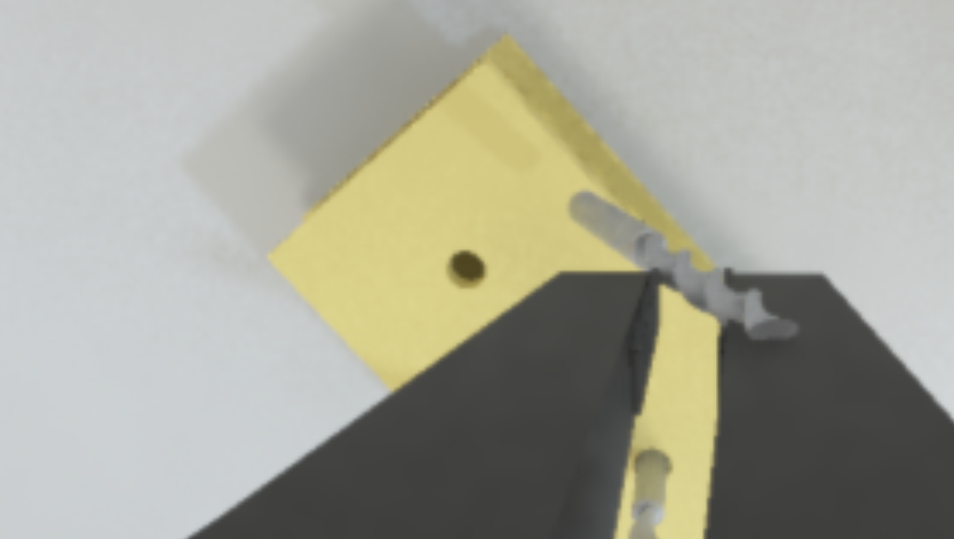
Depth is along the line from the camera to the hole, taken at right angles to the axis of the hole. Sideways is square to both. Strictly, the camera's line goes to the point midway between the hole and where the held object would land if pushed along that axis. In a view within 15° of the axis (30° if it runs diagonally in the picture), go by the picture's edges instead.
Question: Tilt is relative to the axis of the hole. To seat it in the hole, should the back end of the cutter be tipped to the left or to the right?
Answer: left
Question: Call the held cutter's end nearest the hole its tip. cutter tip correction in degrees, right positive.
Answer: 12
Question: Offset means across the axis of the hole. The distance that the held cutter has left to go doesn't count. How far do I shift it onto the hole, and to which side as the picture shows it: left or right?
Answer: 8 mm to the left
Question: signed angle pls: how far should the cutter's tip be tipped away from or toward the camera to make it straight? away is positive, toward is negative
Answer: -15°
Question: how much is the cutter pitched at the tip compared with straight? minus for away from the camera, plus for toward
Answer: -15°
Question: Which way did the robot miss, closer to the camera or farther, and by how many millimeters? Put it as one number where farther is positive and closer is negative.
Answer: -13 mm
